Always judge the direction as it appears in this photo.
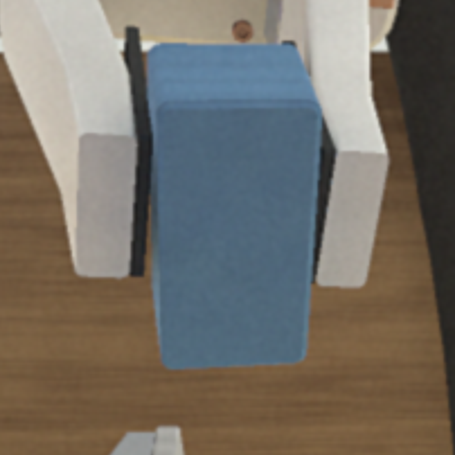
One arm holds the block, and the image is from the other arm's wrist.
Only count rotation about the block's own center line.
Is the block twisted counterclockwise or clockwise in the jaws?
Counterclockwise
